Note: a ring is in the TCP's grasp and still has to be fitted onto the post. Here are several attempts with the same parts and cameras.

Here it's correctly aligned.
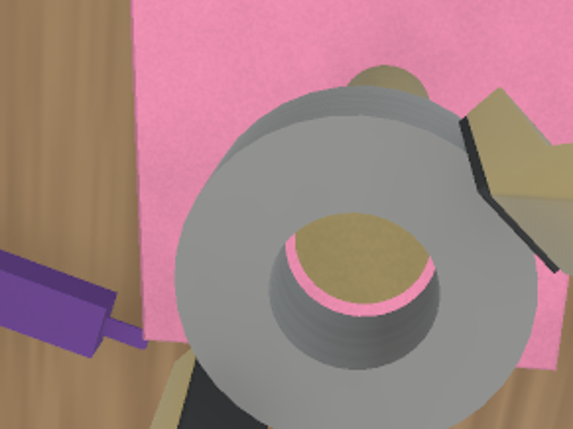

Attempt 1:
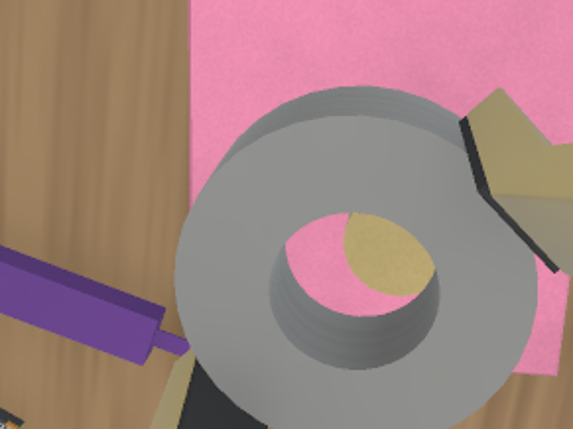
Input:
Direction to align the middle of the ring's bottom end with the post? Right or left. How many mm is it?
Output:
Right, 5 mm
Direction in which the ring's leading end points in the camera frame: [0.08, -0.39, 0.92]

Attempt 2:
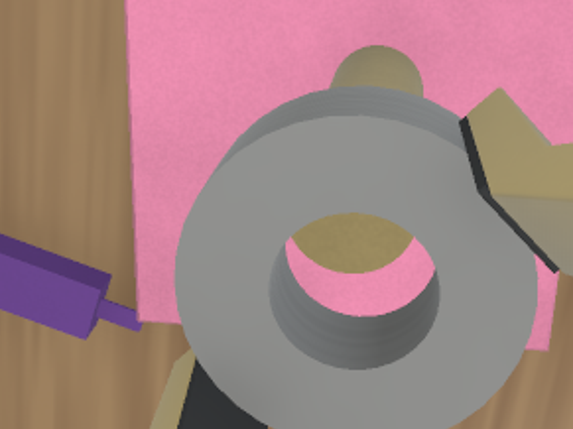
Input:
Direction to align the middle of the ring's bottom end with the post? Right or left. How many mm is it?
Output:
Left, 2 mm
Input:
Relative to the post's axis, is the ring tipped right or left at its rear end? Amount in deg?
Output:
0 degrees
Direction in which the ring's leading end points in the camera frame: [0.08, -0.39, 0.92]

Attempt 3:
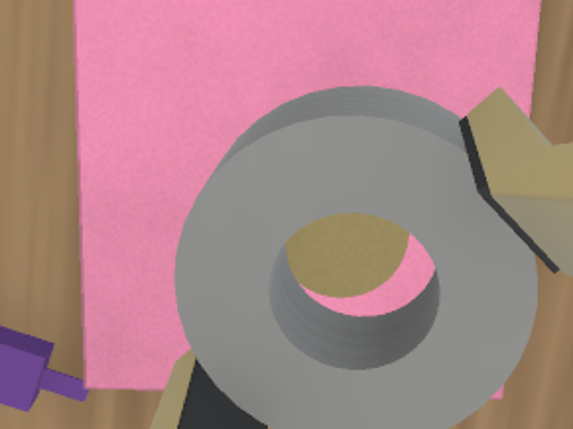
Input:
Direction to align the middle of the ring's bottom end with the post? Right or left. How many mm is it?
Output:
Left, 2 mm
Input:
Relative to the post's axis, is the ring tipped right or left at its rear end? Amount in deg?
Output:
Left, 7 degrees
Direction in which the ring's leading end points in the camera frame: [0.08, -0.39, 0.92]
